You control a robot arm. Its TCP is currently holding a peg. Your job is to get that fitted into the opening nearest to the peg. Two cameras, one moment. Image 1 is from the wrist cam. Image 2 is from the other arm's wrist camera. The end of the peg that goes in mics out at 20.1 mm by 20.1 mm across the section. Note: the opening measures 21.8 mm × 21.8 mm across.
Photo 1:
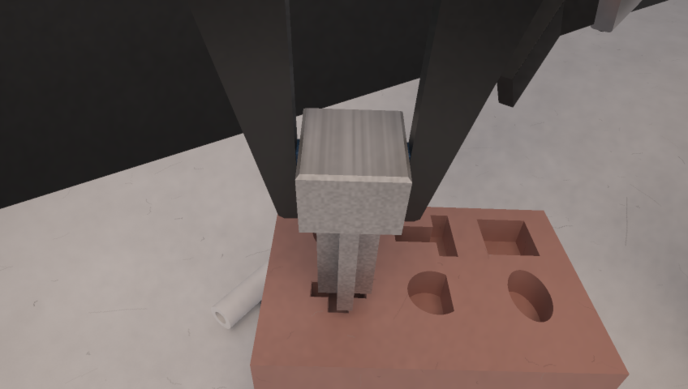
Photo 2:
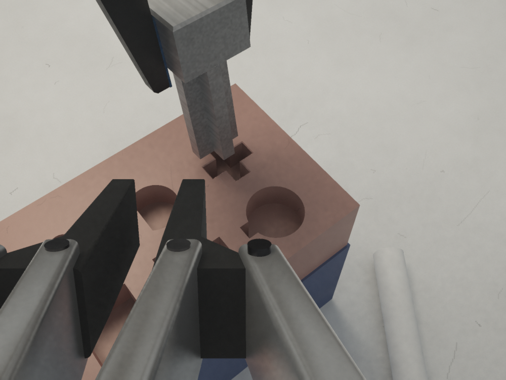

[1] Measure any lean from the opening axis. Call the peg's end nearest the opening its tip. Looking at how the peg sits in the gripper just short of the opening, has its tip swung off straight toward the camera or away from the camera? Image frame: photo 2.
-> Its tip has swung 7° toward the camera.

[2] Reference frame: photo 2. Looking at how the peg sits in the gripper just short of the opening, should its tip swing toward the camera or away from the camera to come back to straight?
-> Its tip should swing 7° away from the camera.

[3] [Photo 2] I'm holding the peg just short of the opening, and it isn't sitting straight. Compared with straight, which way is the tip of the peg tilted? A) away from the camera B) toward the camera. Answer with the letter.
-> B

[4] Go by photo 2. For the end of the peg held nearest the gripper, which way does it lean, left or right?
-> left

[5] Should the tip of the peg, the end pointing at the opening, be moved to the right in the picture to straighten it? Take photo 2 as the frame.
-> No

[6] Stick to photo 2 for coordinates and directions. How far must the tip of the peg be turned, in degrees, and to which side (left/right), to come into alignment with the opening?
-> 4 degrees, left

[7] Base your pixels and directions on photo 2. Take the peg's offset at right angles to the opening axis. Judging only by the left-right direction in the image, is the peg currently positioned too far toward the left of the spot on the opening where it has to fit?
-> Yes

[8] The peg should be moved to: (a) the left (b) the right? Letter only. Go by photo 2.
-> b

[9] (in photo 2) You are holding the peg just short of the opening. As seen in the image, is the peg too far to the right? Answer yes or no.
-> No

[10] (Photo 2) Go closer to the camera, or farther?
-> Closer.

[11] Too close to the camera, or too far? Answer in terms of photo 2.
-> Too far.

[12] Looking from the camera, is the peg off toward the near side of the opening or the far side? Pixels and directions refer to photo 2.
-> Far side
